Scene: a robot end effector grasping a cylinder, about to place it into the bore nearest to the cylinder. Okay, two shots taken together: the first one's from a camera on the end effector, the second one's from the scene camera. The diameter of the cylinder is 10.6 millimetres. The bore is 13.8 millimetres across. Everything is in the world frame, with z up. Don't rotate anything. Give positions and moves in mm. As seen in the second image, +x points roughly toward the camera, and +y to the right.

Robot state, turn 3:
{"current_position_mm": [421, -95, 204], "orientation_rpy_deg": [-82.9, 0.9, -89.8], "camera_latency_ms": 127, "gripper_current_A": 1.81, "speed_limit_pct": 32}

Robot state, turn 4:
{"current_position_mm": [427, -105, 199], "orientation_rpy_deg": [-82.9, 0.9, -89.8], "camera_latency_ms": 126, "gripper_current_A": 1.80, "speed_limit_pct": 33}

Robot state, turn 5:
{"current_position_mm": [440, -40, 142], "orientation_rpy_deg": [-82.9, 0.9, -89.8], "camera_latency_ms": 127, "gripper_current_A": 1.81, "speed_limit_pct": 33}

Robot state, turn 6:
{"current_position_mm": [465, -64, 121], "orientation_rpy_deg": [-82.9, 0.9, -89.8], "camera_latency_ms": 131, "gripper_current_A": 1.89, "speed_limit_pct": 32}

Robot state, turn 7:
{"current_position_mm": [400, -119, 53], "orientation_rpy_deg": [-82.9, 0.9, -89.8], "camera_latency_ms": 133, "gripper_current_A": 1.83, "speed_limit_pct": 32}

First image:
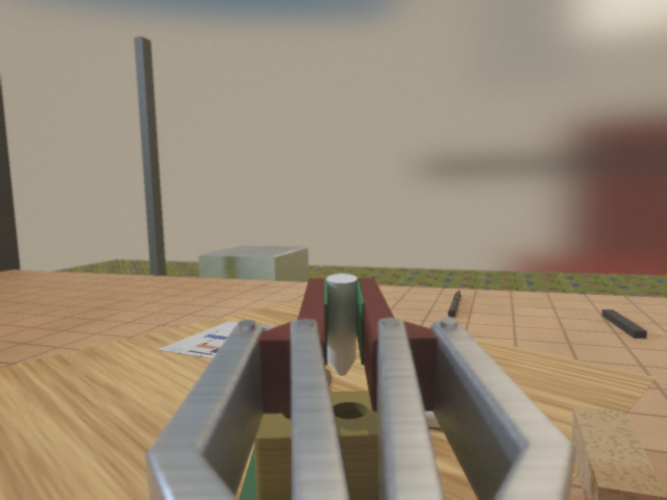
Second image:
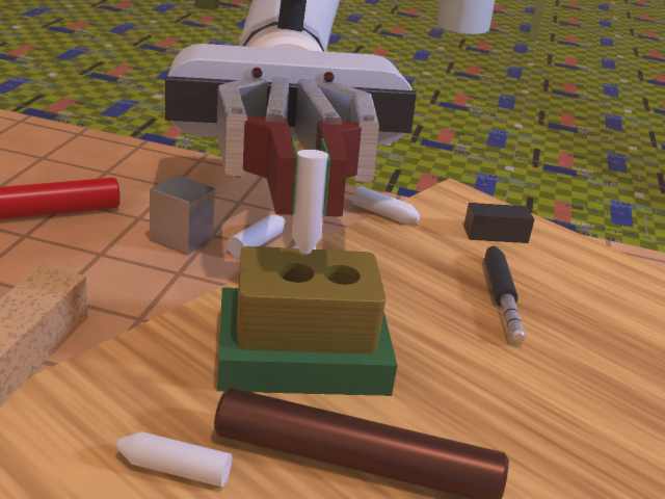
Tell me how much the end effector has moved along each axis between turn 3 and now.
[-21, -24, -151]
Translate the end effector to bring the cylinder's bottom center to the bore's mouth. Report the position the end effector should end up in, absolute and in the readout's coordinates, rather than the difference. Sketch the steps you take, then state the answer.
Now at [400, -119, 53]
Move by [-5, -2, -12]
x: 400 - 5 = 395
y: -119 - 2 = -121
z: 53 - 12 = 41
=> [395, -121, 41]
